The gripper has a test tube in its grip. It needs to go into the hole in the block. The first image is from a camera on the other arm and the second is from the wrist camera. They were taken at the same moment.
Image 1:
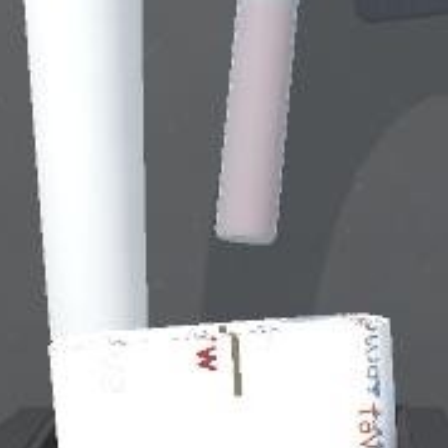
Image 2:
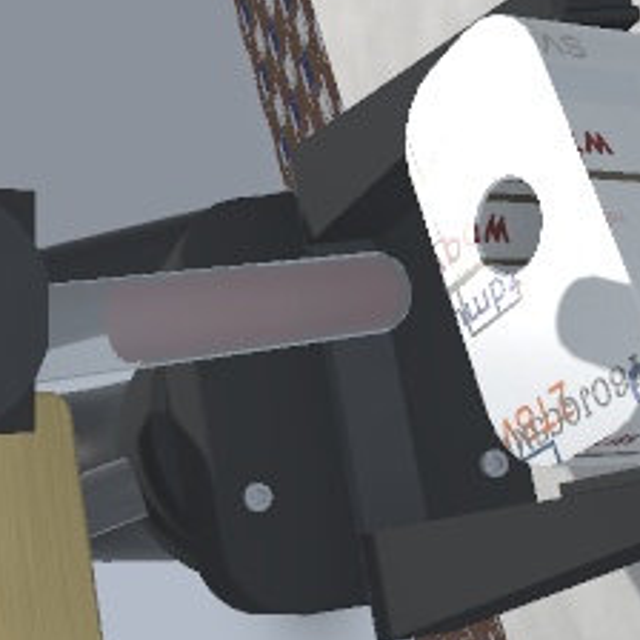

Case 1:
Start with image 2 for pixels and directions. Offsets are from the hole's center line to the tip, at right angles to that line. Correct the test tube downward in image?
No
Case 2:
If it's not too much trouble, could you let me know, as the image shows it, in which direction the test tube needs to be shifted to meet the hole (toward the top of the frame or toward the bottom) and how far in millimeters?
Toward the top of the frame, 7.2 mm
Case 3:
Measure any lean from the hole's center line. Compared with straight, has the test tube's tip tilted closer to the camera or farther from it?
Farther from the camera.
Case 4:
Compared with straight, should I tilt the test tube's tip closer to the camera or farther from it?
Closer to the camera.
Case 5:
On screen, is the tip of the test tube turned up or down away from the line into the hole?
up
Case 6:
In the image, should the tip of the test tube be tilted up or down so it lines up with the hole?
down
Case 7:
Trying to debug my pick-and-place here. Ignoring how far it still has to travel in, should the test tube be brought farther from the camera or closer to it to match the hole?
Closer
